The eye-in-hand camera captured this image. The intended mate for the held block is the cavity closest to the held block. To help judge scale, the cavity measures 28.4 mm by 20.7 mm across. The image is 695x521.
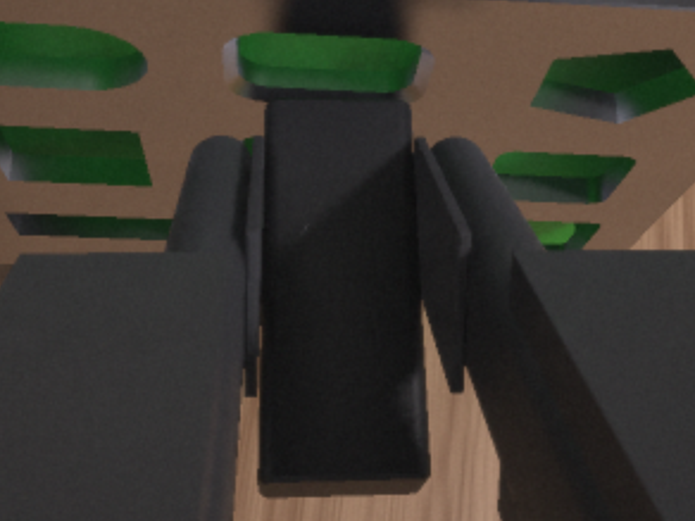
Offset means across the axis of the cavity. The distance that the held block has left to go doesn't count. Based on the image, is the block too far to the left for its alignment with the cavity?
No
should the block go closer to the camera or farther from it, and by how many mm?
closer to the camera, 2.7 mm
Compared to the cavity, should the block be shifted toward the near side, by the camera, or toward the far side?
Toward the near side, 2.7 mm.
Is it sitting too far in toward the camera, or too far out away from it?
Too far out away from it
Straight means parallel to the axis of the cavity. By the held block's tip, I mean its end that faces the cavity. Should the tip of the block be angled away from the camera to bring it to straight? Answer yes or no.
no
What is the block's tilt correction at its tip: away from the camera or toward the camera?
The tip needs 3° toward the camera.
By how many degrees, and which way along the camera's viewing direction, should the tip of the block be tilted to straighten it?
3° toward the camera
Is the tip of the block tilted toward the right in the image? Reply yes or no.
no
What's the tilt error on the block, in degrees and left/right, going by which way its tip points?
3° left
